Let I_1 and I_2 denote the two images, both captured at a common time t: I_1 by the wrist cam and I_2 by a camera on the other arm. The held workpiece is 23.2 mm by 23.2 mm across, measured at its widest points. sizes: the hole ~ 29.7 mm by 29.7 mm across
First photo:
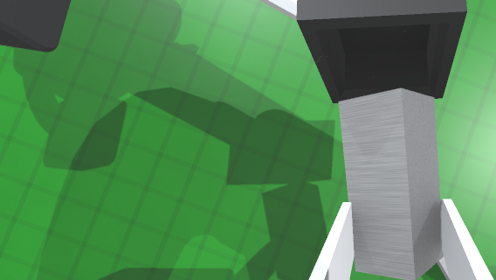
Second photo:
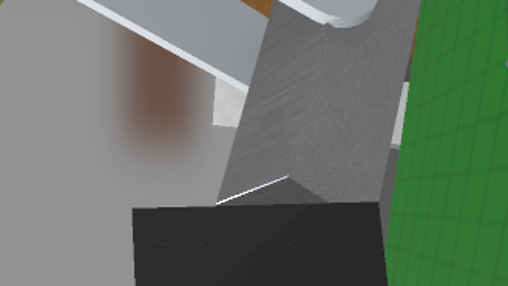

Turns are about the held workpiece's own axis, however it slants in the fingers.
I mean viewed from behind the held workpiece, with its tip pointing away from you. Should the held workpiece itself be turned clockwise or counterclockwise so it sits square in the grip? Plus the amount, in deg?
31 degrees clockwise

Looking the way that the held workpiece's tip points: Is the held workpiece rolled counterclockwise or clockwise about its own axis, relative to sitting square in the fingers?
counterclockwise

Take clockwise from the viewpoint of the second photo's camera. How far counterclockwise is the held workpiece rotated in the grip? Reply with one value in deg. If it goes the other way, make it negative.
-31
